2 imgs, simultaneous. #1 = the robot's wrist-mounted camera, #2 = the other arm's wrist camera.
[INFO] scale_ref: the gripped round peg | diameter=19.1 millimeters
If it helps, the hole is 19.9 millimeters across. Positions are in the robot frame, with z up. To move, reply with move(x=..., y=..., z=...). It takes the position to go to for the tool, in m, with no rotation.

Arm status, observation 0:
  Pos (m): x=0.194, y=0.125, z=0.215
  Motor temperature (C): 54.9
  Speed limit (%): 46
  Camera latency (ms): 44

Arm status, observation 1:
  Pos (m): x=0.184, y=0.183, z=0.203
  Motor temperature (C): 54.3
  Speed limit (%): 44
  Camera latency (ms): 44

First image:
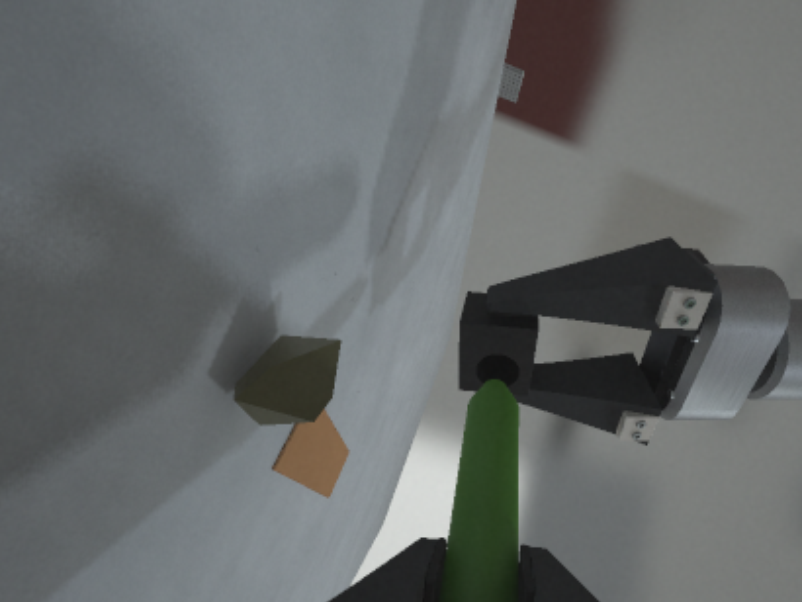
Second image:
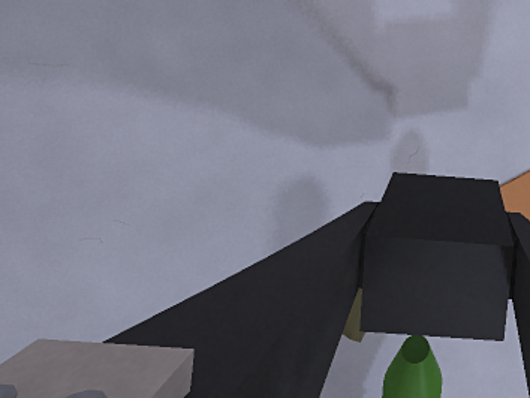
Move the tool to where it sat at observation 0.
move(x=0.194, y=0.125, z=0.215)
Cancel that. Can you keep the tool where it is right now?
move(x=0.184, y=0.183, z=0.203)
